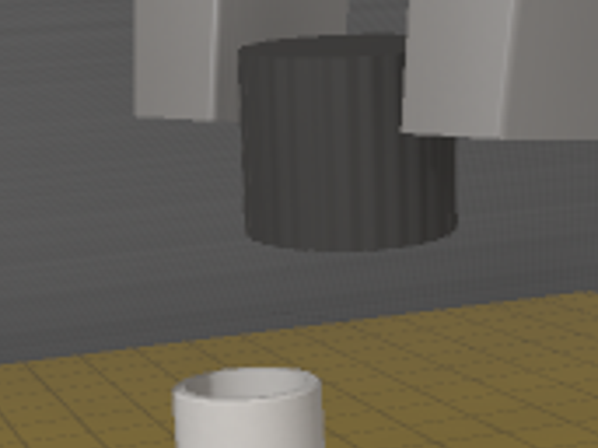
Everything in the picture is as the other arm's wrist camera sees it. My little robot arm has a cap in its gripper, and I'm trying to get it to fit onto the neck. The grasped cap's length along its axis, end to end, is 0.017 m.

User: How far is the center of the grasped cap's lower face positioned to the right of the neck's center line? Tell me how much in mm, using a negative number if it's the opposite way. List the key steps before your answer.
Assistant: Leading end at [350, 228], neck at [246, 383]
Gap along the axis ≈ 11.9 mm
Pushed straight on, it lands at [357, 356]
Its miss has a component of 112.8 px to the right
Scale that way ≈ 11.21 px/mm
Offset = 112.8 / 11.21 = 10.1 mm
=> 10.1
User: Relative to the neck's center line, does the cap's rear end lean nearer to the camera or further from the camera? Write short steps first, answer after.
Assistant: If it were straight, the cap would be seen about 82° from end-on
It's seen about 78° from end-on
Its rear end leans 82 - 78 = 4° nearer to the camera, so its leading end points further from the camera
=> Nearer
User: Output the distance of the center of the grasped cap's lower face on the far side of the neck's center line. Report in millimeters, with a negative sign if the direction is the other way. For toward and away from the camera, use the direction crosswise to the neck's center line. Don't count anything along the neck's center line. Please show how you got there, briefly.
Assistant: Leading end at [350, 228], neck at [246, 383]
Gap along the axis ≈ 11.9 mm
Pushed straight on, it lands at [357, 356]
Its miss has a component of 20.4 px further from the camera
Scale that way ≈ 2.45 px/mm
Offset = 20.4 / 2.45 = 8.3 mm
=> 8.3
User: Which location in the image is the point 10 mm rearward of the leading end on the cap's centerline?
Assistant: [347, 118]
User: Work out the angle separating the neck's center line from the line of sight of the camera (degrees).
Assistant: 77
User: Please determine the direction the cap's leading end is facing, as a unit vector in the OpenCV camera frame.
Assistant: [0.05, 0.98, 0.21]
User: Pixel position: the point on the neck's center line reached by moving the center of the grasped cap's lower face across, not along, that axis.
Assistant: [237, 248]
